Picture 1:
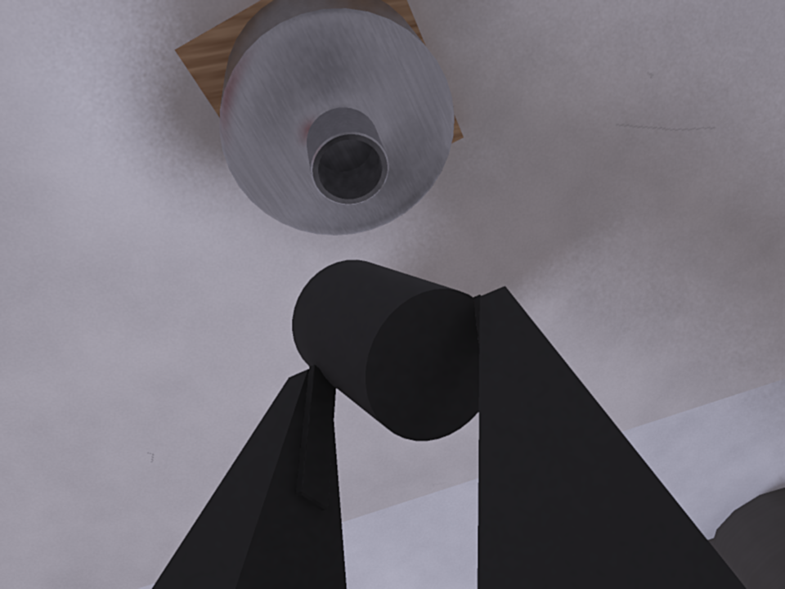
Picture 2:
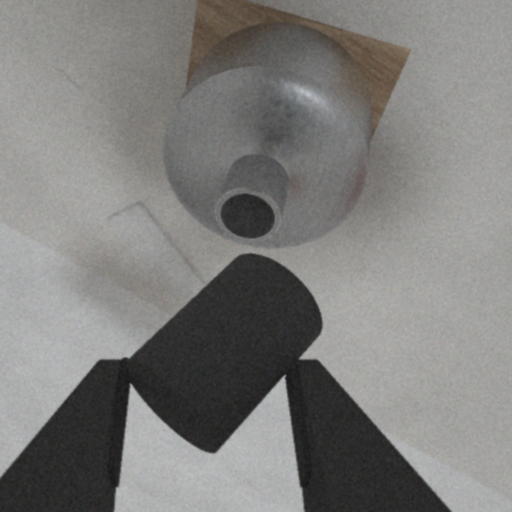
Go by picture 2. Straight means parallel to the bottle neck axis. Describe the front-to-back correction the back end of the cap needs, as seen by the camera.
Leaning toward the camera

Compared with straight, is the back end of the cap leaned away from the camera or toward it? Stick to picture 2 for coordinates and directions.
Away from the camera

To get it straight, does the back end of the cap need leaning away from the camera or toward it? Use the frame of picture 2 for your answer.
Toward the camera

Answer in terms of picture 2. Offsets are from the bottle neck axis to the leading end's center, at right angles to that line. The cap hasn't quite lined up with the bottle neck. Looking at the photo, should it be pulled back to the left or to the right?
It should be pulled back to the left.

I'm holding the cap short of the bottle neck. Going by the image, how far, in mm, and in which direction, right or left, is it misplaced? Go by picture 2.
10.1 mm, right

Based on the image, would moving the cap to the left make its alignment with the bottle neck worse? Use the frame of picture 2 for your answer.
No

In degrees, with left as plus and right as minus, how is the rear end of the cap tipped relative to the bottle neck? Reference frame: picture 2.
+26.7°

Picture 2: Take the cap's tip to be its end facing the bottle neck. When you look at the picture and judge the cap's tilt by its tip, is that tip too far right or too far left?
The tip is too far right.

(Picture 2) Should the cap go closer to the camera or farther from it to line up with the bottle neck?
Farther

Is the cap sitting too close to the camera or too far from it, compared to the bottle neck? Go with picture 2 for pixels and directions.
Too close
